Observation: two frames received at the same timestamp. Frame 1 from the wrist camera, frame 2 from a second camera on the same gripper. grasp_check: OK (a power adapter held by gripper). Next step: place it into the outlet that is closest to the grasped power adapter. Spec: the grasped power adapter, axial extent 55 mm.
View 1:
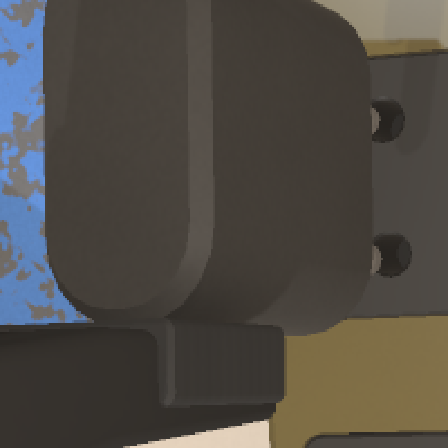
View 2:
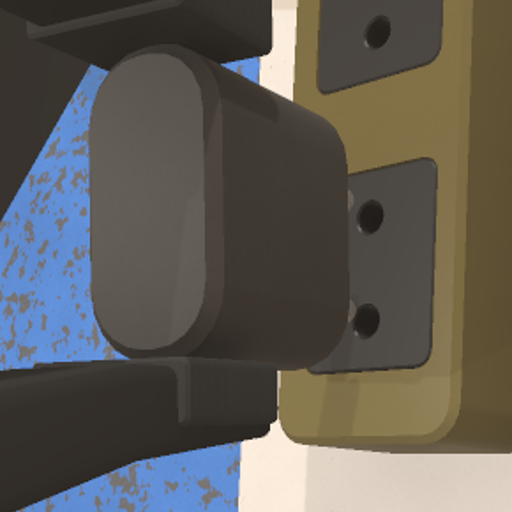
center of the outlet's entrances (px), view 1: [386, 187]
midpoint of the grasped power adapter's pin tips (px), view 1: [367, 190]
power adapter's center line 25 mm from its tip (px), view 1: [270, 164]
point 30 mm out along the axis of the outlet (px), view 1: [328, 176]
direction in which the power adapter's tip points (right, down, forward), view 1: [0.44, 0.00, 0.90]
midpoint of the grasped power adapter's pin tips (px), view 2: [345, 256]
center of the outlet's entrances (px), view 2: [367, 269]
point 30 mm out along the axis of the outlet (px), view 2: [246, 232]
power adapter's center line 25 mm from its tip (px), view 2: [268, 235]
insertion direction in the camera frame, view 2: [0.64, 0.10, 0.76]
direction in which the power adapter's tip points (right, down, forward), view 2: [0.44, 0.00, 0.90]
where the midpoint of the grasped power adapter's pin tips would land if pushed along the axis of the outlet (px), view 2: [371, 264]
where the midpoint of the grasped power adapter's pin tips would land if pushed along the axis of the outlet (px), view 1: [380, 193]

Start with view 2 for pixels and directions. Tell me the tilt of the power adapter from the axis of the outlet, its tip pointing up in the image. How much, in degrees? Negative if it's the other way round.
1

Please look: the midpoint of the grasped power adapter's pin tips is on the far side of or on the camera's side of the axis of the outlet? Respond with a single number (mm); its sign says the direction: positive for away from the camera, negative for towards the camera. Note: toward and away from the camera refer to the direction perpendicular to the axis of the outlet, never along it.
-0.6

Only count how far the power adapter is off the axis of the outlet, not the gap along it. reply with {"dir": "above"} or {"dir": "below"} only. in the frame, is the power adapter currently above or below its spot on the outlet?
{"dir": "above"}

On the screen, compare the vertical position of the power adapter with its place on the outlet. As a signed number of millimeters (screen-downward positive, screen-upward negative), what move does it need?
+1.0 mm

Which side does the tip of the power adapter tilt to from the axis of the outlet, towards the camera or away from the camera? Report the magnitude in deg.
15° away

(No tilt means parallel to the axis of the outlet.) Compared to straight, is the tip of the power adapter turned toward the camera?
No

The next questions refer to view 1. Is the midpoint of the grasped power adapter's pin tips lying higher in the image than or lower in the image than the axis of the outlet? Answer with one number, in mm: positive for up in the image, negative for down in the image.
-0.8

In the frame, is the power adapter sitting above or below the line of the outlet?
Below
